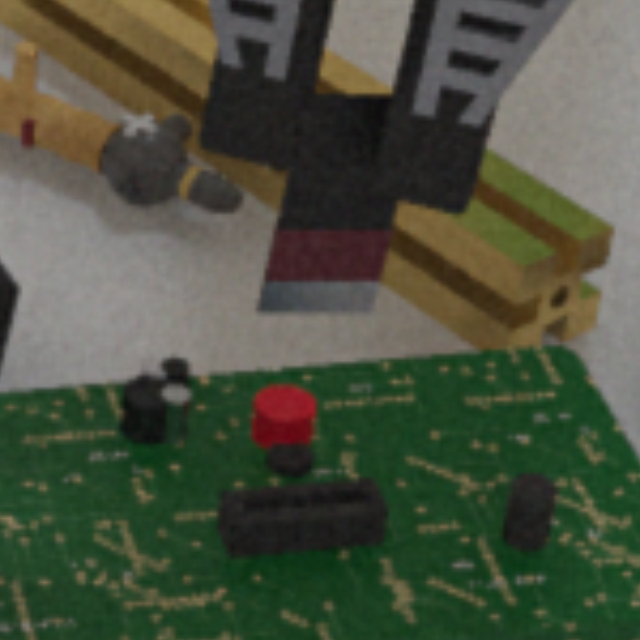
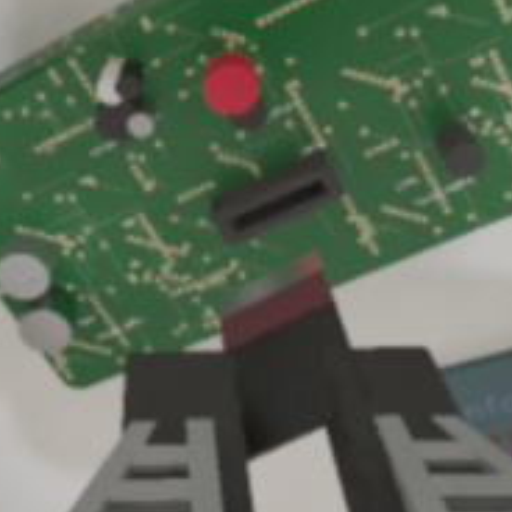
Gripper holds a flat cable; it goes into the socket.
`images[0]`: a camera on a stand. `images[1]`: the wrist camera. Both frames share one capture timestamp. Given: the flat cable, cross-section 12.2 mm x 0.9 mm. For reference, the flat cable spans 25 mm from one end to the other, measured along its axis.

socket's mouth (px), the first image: (304, 498)
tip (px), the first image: (314, 311)
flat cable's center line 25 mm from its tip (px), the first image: (364, 99)
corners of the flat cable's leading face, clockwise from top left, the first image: (256, 309), (369, 308), (372, 313), (259, 313)
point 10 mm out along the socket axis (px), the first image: (313, 424)
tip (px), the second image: (267, 278)
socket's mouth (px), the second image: (276, 207)
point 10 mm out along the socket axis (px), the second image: (280, 248)
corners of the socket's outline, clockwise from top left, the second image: (226, 221), (320, 180), (327, 193), (234, 234)
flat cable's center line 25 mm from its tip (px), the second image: (302, 430)
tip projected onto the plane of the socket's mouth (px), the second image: (261, 183)
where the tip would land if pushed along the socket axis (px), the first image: (293, 475)
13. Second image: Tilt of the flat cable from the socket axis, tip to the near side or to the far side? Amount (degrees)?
far side, 4°
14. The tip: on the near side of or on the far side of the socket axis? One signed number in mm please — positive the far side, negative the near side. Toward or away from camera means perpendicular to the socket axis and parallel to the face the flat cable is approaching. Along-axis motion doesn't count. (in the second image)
-4
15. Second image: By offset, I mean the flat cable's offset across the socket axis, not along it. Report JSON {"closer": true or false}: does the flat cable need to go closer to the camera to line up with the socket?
{"closer": false}
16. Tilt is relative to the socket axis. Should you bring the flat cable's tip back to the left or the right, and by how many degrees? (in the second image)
The right, 5°
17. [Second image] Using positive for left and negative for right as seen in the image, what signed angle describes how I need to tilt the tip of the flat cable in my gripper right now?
-5°
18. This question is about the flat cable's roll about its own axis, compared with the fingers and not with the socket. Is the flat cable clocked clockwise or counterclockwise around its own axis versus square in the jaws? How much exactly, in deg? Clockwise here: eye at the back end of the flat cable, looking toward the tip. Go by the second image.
counterclockwise, 29°
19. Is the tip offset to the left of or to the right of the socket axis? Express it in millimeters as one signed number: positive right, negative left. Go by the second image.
-2
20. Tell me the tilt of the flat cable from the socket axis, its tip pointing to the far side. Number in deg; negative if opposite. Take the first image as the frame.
-4
